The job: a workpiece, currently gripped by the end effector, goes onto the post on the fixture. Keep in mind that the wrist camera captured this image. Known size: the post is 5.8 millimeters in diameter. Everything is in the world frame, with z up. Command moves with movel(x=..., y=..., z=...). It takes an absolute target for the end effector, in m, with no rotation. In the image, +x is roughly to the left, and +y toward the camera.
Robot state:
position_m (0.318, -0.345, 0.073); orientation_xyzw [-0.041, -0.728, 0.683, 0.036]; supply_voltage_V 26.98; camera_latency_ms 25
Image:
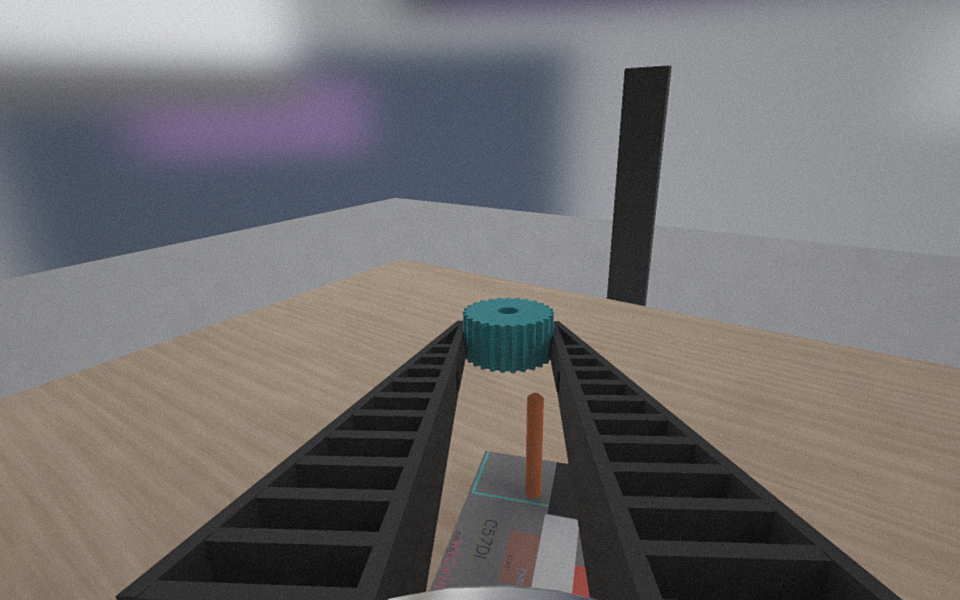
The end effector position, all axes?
(0.318, -0.345, 0.073)
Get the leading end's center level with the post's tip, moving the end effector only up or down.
movel(x=0.318, y=-0.345, z=0.058)
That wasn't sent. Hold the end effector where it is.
movel(x=0.318, y=-0.345, z=0.073)
